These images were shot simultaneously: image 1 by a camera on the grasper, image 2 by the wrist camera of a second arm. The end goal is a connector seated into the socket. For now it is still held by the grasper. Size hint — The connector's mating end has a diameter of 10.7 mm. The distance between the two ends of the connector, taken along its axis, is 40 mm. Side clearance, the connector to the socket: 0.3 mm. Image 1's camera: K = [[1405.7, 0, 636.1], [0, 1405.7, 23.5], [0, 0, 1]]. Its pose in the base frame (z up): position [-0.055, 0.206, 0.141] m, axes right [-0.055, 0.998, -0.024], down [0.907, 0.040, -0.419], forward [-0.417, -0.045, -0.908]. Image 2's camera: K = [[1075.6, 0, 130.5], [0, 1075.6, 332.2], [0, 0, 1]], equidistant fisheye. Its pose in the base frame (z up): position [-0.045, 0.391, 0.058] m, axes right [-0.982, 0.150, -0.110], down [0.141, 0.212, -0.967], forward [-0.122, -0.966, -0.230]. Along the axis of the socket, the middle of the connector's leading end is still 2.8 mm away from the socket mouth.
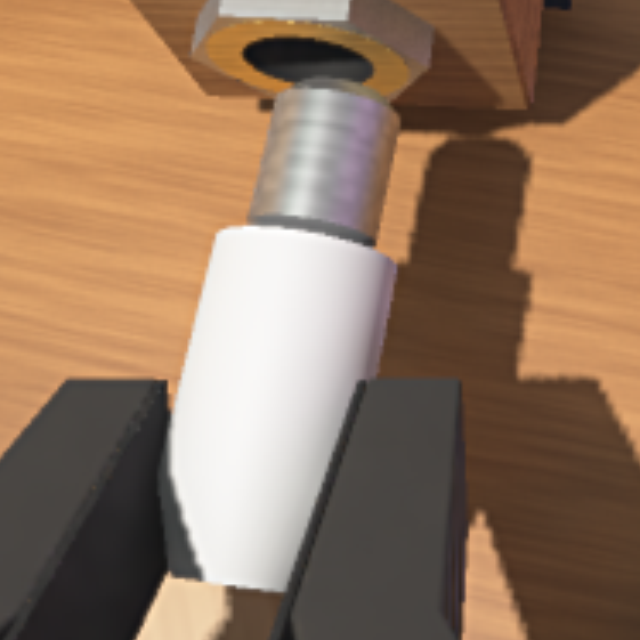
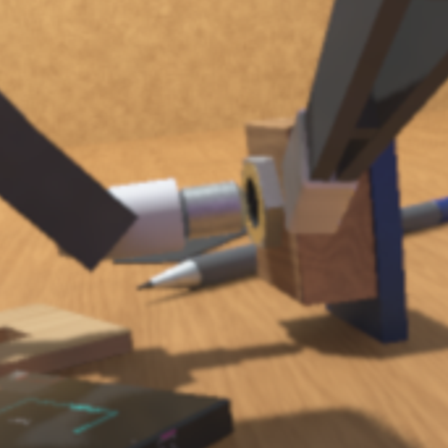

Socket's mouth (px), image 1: [308, 62]
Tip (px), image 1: [342, 93]
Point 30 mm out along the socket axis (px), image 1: [250, 415]
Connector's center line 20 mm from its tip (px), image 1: [291, 325]
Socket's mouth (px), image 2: [252, 202]
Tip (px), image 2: [243, 205]
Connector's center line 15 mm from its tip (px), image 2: [172, 215]
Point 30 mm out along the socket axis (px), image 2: [112, 220]
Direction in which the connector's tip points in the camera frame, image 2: [0.99, -0.15, 0.05]
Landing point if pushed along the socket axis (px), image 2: [256, 204]
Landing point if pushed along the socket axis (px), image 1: [346, 63]
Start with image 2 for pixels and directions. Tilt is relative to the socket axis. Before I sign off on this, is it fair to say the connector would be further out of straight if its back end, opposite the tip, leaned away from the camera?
Yes
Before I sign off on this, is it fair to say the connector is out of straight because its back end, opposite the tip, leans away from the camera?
Yes
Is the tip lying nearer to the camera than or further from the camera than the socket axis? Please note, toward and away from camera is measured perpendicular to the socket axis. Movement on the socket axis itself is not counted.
Nearer
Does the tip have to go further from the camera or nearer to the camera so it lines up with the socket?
Further
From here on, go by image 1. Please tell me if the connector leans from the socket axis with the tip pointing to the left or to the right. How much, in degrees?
3 degrees right
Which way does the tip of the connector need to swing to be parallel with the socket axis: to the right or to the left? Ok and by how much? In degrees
3 degrees left
